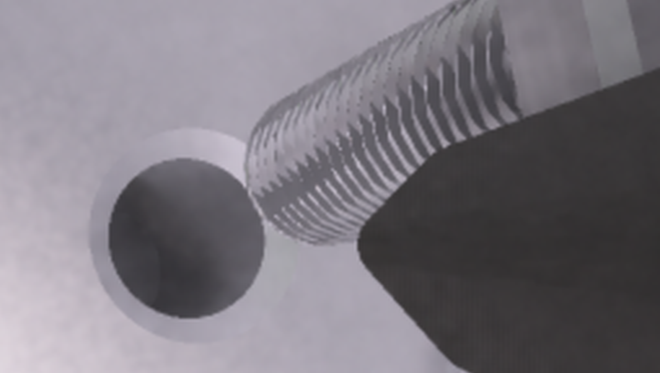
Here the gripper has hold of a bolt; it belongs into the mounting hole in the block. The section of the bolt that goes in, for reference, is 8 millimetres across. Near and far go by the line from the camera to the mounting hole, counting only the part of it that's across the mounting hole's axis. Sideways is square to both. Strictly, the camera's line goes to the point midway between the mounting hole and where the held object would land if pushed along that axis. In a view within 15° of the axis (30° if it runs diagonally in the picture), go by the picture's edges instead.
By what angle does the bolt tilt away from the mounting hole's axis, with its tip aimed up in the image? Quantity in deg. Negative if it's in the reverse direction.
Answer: -1
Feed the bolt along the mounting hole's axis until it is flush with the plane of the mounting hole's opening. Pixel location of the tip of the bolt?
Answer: (244, 199)
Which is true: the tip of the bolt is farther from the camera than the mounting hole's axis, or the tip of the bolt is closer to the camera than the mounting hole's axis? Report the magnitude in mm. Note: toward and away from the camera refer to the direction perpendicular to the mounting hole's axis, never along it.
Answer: 3.4 mm farther
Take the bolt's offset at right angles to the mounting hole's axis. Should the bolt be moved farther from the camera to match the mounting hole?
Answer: No
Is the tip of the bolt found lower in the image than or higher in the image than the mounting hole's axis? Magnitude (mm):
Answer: 0.9 mm higher
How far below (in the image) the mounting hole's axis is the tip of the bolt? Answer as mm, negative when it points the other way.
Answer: -0.9
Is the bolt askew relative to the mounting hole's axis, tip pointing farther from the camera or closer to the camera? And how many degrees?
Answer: 0 deg
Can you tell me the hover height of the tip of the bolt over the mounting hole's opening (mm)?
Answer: 11.0
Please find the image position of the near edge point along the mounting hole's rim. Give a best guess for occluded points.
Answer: (120, 263)
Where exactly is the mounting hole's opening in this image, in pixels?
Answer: (194, 235)
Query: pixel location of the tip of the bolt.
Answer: (317, 170)
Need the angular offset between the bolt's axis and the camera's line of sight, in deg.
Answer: 23
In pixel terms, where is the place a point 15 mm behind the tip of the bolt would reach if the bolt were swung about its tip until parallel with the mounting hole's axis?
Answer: (453, 116)
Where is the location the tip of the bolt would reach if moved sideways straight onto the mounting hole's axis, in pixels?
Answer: (262, 210)
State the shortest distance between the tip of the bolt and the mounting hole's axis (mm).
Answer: 3.5
